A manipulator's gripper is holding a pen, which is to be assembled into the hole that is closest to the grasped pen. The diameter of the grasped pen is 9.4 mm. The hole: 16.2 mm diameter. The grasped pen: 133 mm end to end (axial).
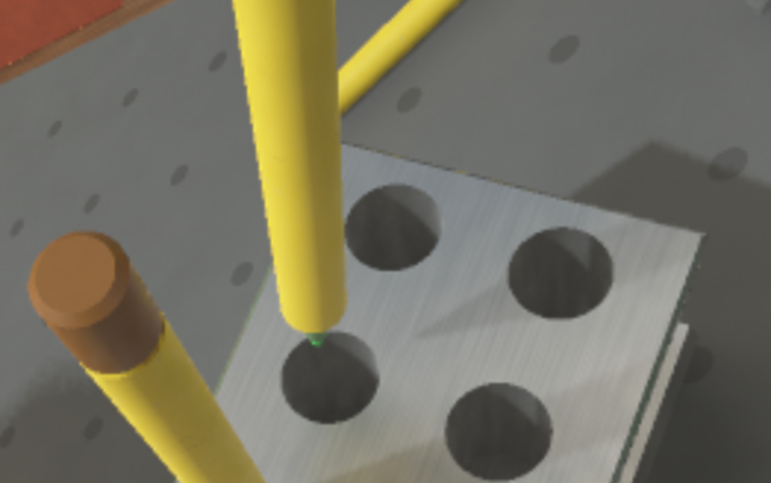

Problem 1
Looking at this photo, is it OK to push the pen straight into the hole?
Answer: Not yet. Tilt the pen's rear end 5° to the left, pivoting on its leading end. Then guide it straight in.

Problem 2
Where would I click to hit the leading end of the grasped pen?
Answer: (317,343)

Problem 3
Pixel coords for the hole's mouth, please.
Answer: (329,377)

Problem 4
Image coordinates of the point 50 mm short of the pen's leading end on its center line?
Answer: (300,165)

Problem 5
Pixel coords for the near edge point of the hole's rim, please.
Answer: (344,421)

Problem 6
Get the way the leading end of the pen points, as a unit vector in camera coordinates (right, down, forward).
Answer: [0.16, 0.31, 0.94]

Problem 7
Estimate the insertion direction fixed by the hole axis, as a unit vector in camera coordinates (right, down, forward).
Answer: [0.25, 0.29, 0.92]

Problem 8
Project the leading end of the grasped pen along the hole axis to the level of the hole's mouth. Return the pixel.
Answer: (328,373)

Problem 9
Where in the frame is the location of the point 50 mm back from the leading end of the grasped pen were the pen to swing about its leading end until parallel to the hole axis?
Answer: (261,178)
